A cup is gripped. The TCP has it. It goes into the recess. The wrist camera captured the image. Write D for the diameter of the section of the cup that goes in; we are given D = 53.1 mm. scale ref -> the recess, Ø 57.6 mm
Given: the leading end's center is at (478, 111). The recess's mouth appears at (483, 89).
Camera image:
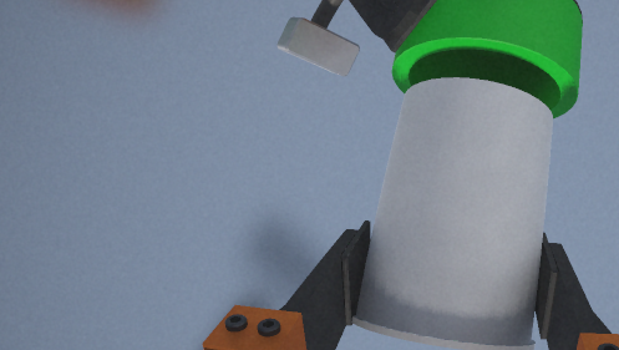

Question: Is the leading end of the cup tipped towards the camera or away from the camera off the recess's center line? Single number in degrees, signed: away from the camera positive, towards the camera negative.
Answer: -2
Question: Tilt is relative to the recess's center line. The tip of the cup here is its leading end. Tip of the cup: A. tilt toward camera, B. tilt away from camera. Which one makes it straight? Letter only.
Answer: B
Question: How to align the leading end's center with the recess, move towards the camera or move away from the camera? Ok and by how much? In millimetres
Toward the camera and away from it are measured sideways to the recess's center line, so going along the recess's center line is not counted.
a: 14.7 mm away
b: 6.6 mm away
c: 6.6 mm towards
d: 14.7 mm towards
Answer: b
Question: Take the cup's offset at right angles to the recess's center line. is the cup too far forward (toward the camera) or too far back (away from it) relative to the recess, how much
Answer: too far forward, 6.6 mm
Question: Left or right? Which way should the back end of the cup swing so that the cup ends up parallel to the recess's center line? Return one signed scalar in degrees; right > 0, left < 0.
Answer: 1
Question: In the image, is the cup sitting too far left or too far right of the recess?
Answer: Left
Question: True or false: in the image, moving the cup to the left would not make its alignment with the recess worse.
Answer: False
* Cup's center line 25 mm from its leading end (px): (467, 178)
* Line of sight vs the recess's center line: 64°
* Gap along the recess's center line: 12.3 mm
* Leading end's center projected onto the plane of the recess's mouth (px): (482, 80)
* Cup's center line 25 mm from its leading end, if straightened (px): (468, 178)
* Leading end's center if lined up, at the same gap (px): (479, 118)
